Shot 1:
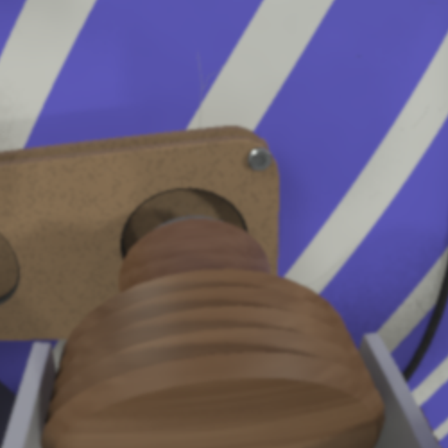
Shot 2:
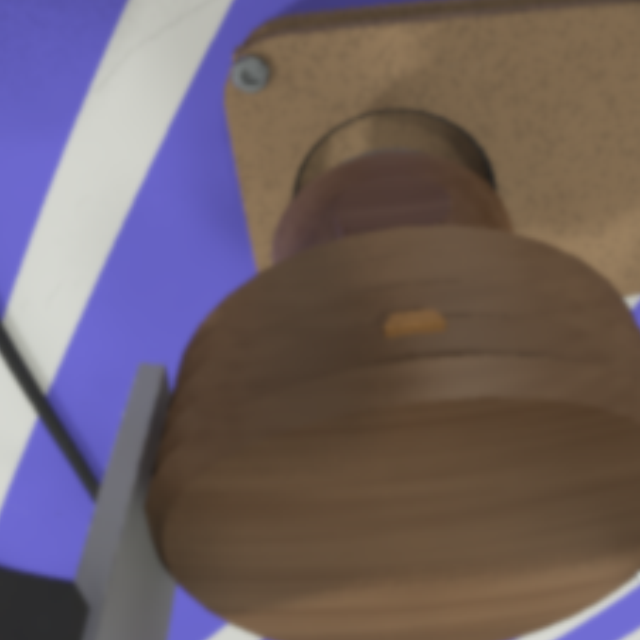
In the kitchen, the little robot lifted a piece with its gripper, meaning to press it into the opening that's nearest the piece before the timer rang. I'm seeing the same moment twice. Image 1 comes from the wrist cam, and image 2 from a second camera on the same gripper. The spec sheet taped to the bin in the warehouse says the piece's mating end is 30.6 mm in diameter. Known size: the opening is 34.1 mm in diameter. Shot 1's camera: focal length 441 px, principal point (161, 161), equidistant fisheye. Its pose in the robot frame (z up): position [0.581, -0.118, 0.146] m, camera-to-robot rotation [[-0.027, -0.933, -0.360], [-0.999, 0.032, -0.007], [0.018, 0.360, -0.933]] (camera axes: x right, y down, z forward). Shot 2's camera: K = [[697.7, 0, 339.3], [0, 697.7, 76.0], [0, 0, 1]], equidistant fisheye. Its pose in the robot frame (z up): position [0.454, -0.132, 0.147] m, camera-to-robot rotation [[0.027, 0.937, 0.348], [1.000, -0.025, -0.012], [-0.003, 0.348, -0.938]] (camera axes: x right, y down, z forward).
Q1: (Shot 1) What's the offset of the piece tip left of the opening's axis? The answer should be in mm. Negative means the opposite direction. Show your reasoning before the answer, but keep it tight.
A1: Tip at (192, 264), opening at (185, 246)
Gap along the axis ≈ 8.4 mm
Pushed straight in, it lands at (190, 247)
Its miss has a component of 5.0 px right
Scale that way ≈ 3.63 px/mm
Offset = 5.0 / 3.63 = 1.4 mm
So: -1.4
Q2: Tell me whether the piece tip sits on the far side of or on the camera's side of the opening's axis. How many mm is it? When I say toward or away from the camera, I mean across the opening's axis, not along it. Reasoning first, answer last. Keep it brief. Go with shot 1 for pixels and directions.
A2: Shot 1: tip at (192, 264), opening at (185, 246)
Shot 2: tip at (390, 227), opening at (395, 203)
Let g be the gap along the axis, d the offset away from shot 1's camera, and s the offset to the right in shot 1
s ≈ 1.4 mm
In shot 1 it looks 5.0 mm out along the axis: 0.54 g + 0.84 d - 0.01 s = 5.0
In shot 2 it looks 3.8 mm out along the axis: 0.52 g - 0.86 d - 0.01 s = 3.8
Solving: g = 8.3 mm, d = 0.6 mm
So: 0.6 mm to the far side
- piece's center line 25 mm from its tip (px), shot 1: (200, 329)
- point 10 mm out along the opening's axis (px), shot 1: (187, 267)
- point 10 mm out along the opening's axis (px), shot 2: (399, 235)
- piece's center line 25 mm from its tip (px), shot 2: (403, 329)
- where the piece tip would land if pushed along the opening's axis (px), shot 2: (387, 201)
